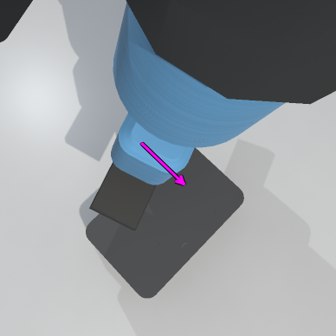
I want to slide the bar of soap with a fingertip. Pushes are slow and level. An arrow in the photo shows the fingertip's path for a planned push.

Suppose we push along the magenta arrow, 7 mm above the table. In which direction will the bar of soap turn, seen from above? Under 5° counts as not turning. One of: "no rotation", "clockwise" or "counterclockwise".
clockwise
